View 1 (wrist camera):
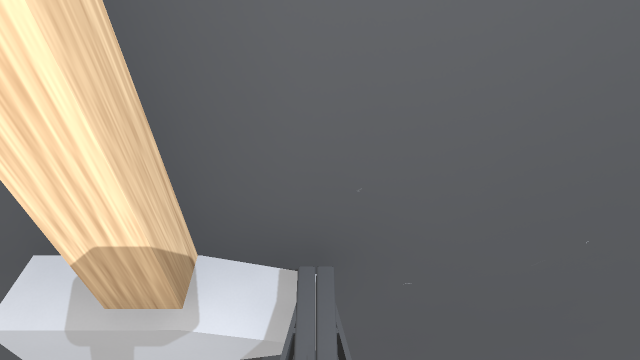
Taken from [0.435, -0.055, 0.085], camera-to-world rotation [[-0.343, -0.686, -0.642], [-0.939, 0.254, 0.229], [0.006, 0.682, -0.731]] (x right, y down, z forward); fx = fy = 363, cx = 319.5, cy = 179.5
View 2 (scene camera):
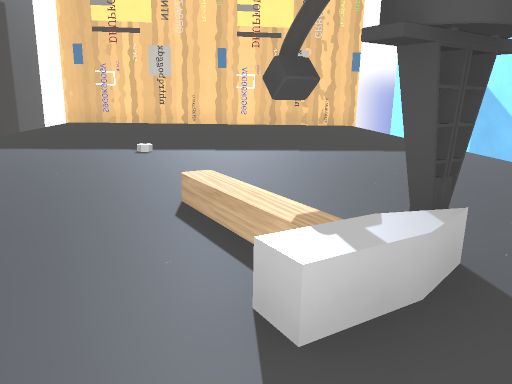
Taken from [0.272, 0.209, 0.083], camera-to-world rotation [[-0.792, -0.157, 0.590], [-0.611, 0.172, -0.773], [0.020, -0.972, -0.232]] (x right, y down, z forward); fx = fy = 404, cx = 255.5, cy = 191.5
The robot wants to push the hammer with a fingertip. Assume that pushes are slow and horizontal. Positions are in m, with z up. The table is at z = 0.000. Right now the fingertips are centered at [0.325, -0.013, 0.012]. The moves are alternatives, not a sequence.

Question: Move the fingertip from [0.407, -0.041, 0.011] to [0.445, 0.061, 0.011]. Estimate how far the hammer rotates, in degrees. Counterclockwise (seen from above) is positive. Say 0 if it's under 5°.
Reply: 37

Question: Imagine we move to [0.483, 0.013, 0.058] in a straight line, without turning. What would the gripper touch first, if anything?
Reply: Nothing

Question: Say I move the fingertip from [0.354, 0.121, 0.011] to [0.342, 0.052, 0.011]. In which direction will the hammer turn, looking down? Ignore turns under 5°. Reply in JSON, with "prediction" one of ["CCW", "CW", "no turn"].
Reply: {"prediction": "no turn"}

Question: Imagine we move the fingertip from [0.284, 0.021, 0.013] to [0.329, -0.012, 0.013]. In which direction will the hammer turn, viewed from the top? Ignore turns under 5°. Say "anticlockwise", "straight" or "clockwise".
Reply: anticlockwise

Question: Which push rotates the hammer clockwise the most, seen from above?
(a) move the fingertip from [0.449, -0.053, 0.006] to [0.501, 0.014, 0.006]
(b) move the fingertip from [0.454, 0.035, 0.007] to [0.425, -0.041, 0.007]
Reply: (b)

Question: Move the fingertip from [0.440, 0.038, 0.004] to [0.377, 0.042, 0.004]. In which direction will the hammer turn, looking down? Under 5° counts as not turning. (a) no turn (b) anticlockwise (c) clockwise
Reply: c

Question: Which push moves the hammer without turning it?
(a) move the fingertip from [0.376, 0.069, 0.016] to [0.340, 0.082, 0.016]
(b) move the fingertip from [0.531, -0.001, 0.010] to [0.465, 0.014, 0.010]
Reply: (b)

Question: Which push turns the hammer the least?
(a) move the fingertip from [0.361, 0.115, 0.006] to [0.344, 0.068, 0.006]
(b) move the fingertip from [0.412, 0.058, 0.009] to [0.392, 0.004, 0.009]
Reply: (a)

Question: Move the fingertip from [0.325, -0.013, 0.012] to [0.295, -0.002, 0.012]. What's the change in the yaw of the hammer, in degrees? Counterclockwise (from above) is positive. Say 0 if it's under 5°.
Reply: -18

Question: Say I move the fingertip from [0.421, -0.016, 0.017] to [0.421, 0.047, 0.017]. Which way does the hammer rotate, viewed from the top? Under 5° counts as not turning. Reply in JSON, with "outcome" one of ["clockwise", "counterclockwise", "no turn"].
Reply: {"outcome": "counterclockwise"}
